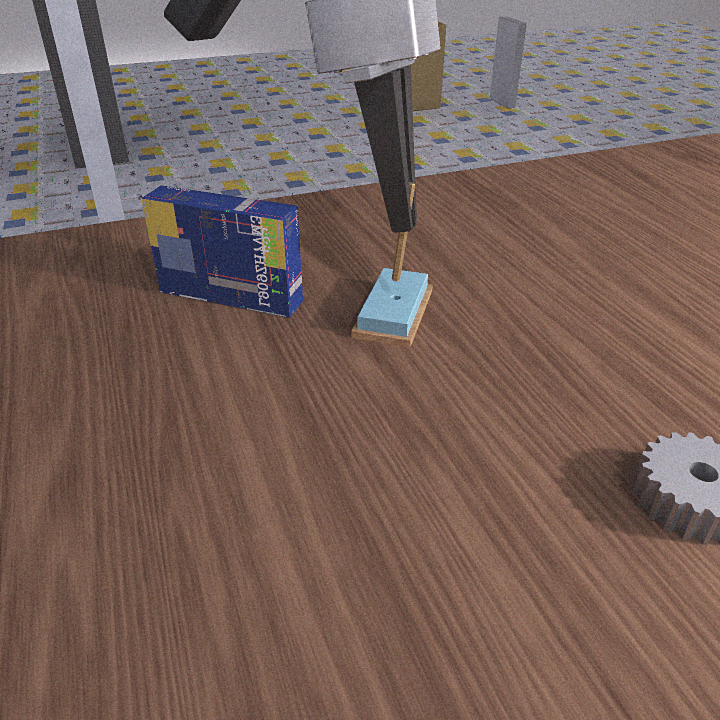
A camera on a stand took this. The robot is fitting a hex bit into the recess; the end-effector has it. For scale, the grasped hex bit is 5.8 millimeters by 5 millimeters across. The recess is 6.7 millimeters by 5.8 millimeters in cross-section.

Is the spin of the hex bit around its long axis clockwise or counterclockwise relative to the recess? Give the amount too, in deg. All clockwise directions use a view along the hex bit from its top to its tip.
Can't tell exactly from this view: somewhere between 10° clockwise and 43° counterclockwise. A closer look or another angle would help.
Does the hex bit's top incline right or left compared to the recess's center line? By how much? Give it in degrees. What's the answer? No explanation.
right, 6°
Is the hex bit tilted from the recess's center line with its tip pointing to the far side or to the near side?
near side
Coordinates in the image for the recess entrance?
(395, 297)
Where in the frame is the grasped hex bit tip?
(395, 280)
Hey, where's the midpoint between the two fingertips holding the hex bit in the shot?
(404, 228)
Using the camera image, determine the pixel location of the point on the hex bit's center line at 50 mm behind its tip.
(406, 208)
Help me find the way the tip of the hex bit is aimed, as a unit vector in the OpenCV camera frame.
[-0.12, 0.86, 0.50]
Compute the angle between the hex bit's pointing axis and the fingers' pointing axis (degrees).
17°
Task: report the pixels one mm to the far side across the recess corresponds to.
0.8
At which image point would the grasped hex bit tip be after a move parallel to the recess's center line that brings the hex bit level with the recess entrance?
(394, 297)
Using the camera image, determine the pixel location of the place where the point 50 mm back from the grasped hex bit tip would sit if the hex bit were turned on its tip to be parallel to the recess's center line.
(398, 210)
